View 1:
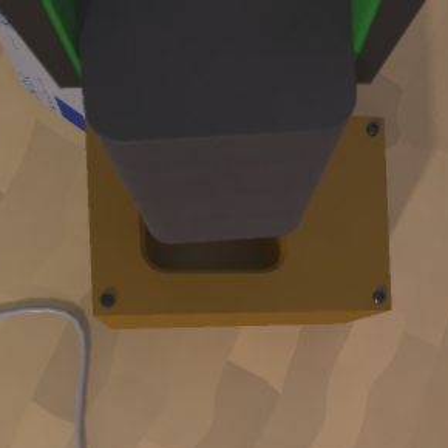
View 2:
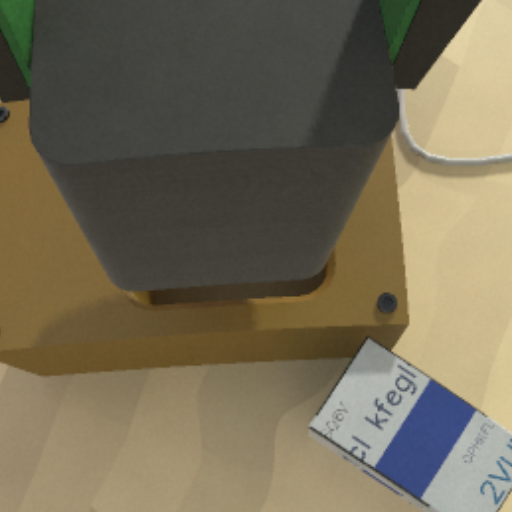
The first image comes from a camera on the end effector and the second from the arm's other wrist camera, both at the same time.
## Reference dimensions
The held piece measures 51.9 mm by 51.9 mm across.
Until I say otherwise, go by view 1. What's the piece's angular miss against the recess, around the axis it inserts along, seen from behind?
2 degrees counterclockwise
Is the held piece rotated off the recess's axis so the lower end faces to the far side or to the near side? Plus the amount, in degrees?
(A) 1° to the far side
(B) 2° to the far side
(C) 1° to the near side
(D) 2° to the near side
B
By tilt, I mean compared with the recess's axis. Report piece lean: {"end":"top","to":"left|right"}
{"end":"top","to":"left"}
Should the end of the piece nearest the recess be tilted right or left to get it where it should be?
left
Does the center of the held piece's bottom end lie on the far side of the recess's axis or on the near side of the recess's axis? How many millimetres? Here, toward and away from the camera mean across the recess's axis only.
far side, 3.3 mm
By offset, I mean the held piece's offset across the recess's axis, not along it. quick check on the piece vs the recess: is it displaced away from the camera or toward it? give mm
away from the camera, 3.3 mm
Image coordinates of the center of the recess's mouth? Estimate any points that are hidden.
(213, 199)
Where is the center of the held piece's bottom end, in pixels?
(220, 163)
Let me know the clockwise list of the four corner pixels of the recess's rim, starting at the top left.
(140, 127), (278, 133), (283, 268), (146, 268)
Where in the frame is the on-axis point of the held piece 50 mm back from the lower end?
(216, 64)
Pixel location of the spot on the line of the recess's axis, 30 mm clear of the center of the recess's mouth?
(222, 164)
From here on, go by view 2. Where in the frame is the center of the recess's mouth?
(223, 203)
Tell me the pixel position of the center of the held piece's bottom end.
(211, 181)
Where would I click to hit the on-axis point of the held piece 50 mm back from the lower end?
(208, 68)
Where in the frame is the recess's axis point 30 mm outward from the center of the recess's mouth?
(207, 156)
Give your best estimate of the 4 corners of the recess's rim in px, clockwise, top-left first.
(127, 128), (316, 112), (329, 292), (127, 306)
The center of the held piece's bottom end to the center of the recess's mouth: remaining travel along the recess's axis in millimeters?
23.1 mm
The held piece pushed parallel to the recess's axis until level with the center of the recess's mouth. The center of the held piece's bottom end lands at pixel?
(223, 215)
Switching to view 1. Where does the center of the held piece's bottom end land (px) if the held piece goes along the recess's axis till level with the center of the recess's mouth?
(214, 190)
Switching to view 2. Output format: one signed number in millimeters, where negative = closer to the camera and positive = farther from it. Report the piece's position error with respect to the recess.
-3.2
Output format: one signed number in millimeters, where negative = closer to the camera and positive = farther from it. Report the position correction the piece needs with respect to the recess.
3.2
